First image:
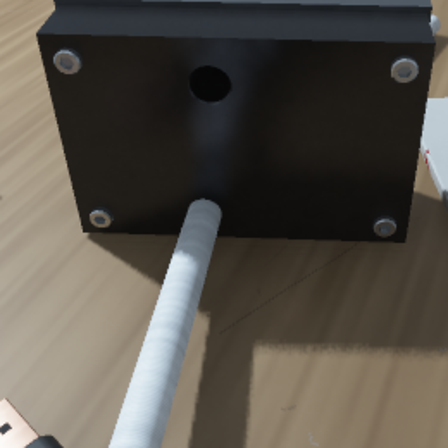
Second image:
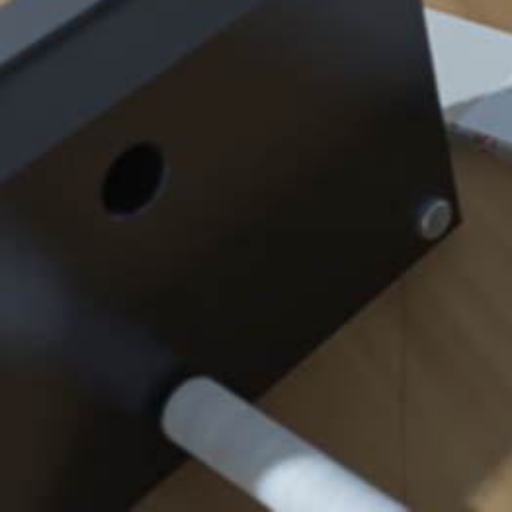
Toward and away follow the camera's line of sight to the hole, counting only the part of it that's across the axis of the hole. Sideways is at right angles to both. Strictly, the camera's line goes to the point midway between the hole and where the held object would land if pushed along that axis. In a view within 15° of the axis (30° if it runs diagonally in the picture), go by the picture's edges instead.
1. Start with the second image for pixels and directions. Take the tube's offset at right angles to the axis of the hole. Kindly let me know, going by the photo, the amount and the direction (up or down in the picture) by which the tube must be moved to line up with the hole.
Up, 17.6 mm
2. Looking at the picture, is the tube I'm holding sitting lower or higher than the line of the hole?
lower
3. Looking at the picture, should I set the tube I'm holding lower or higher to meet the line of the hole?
higher
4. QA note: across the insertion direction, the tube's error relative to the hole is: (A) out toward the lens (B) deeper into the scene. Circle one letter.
B
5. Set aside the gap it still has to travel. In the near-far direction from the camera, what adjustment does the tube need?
Move it nearer the camera.
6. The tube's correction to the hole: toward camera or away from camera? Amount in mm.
Toward camera, 27.0 mm.
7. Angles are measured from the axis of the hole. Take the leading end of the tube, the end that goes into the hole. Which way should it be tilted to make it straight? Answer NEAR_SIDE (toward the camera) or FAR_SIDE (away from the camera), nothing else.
NEAR_SIDE
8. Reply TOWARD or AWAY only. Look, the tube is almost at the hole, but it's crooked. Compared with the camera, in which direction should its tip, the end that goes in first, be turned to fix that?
TOWARD
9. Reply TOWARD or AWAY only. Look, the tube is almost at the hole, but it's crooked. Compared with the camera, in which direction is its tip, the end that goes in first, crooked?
AWAY
